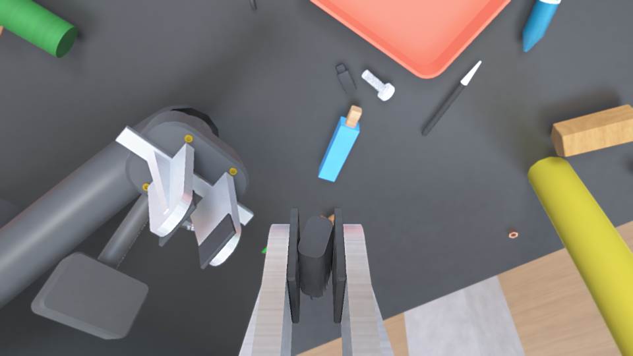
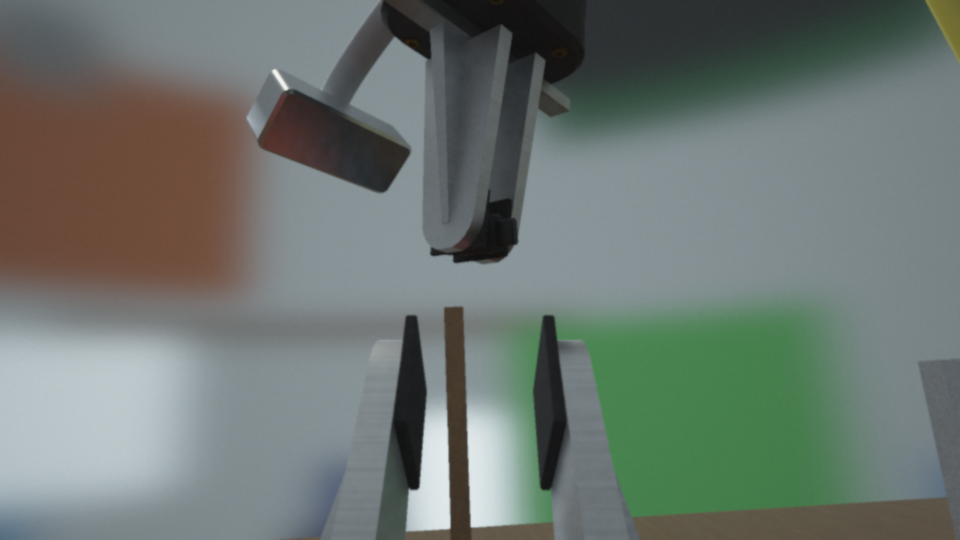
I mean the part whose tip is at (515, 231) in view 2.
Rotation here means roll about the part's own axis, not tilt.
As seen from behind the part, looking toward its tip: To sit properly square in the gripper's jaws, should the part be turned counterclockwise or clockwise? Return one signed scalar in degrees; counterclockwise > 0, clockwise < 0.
16
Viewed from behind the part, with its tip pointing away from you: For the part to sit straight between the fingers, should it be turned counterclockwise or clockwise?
Counterclockwise
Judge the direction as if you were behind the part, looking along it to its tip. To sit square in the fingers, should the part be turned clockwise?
No
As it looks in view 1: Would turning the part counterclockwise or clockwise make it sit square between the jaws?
Counterclockwise
